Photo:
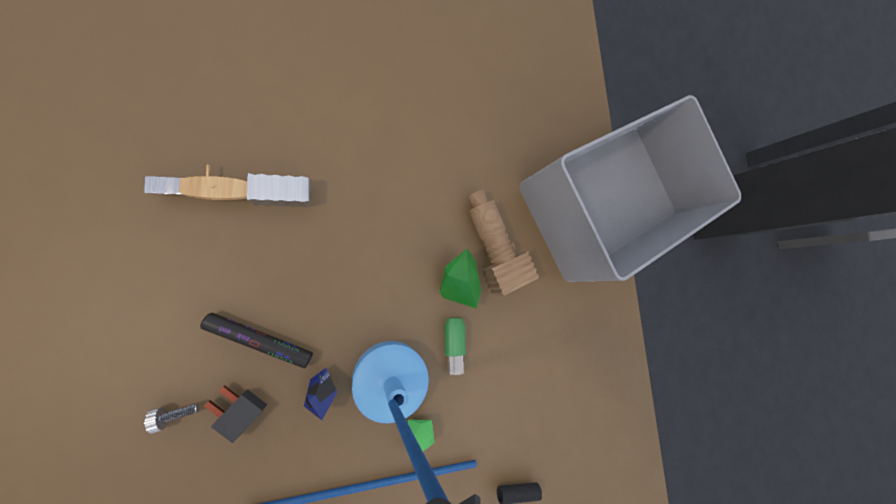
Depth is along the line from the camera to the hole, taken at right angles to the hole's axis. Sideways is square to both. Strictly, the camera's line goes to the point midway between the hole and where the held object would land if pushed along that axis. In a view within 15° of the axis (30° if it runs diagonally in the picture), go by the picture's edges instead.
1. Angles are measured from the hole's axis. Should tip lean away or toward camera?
toward

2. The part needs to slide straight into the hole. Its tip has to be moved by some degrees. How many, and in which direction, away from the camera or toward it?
6 degrees, toward the camera.

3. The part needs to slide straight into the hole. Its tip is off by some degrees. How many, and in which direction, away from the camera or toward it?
6 degrees, away from the camera.

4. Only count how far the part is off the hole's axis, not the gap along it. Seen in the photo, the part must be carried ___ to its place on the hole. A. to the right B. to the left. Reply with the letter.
A
